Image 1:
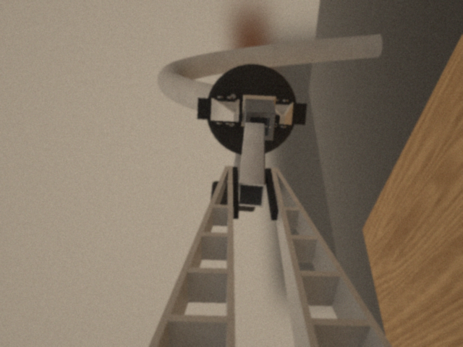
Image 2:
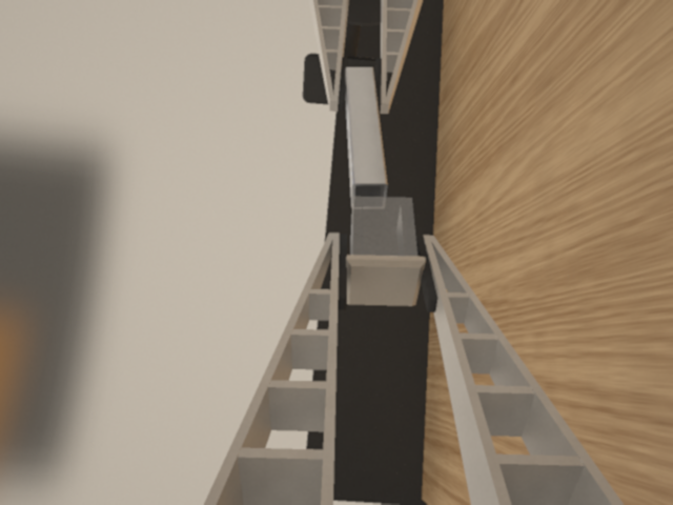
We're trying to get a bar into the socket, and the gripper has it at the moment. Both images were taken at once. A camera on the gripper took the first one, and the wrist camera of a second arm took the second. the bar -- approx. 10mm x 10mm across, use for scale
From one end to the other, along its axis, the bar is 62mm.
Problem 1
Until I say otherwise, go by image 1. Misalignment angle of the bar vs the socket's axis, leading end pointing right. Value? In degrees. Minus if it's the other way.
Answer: +2

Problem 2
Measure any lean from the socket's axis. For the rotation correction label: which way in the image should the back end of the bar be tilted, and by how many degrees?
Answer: Right, 2°

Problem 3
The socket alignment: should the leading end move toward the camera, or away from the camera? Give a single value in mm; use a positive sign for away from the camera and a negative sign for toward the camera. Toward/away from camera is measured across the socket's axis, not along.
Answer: 0

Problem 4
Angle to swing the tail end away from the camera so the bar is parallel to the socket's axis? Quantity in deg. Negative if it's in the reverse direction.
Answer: +2

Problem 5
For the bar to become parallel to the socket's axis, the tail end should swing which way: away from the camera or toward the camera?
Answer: away

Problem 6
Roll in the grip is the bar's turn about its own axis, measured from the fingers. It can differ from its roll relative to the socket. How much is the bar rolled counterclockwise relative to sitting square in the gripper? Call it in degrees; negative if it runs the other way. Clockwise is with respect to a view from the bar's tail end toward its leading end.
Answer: 0
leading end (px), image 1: (254, 132)
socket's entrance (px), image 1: (259, 126)
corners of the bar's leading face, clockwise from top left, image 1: (245, 122), (264, 123), (263, 141), (244, 140)
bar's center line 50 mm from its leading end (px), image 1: (251, 179)
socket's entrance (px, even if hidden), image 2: (380, 216)
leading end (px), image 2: (369, 196)
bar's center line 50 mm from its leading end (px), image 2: (360, 98)
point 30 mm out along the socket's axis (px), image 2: (377, 147)
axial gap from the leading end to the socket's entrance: 8 mm
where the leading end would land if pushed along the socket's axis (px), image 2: (369, 215)
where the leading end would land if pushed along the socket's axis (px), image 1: (254, 126)

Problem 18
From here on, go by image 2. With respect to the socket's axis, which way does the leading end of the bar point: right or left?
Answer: right

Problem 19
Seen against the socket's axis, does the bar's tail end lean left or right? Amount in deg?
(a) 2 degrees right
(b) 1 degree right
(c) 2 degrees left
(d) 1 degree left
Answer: c
